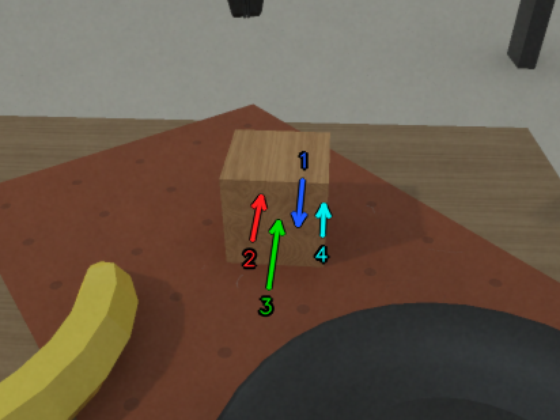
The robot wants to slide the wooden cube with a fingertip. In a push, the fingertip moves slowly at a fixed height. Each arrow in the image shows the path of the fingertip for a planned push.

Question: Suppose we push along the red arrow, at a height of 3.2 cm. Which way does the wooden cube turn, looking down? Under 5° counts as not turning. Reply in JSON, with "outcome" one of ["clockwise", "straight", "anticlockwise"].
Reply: {"outcome": "clockwise"}
